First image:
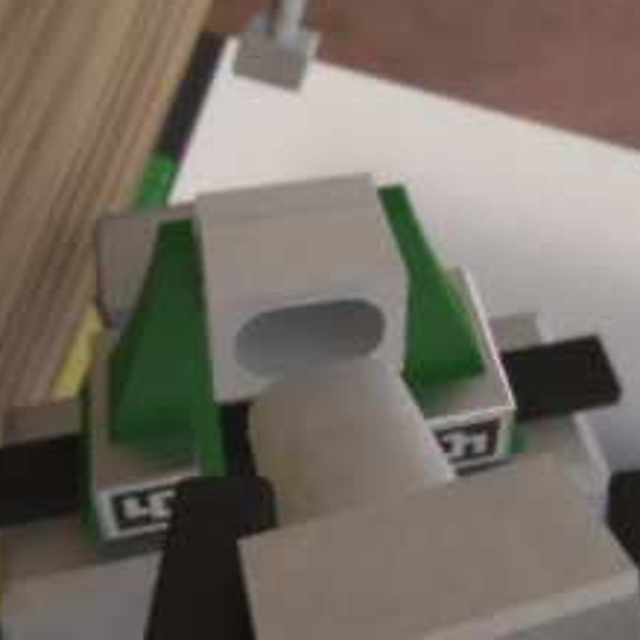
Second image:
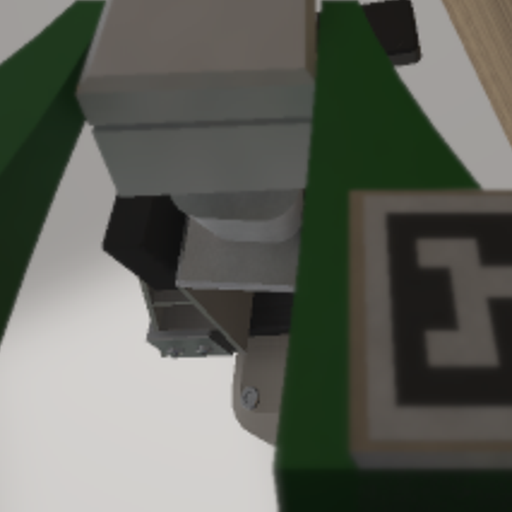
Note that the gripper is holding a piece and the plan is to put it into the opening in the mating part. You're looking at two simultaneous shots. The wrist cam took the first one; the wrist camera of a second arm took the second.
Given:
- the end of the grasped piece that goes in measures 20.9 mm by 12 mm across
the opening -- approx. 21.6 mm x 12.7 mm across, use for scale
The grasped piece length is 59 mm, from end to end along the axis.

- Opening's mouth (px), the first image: (310, 338)
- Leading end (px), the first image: (327, 410)
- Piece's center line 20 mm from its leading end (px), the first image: (364, 503)
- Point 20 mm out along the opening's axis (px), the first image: (340, 462)
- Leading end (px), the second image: (235, 178)
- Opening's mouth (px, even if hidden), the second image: (227, 133)
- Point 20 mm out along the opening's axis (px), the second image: (240, 202)
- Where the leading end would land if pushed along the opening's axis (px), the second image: (226, 135)
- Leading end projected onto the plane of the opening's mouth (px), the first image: (310, 340)
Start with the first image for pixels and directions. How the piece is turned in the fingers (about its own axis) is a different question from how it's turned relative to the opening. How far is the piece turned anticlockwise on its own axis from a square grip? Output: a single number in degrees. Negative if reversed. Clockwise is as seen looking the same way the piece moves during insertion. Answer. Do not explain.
+5
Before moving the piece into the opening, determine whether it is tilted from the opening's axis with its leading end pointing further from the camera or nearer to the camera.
Further
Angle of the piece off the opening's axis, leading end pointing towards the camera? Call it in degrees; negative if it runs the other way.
-20
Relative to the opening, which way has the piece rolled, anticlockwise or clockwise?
Anticlockwise
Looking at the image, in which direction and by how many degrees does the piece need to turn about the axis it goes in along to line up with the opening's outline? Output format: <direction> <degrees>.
clockwise 5
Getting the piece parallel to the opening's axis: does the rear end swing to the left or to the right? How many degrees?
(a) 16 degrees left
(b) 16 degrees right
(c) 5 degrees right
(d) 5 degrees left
d
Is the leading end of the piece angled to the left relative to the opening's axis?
Yes
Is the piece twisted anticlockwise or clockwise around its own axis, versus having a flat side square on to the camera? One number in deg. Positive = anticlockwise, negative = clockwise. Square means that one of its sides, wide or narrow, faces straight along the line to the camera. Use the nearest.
-12
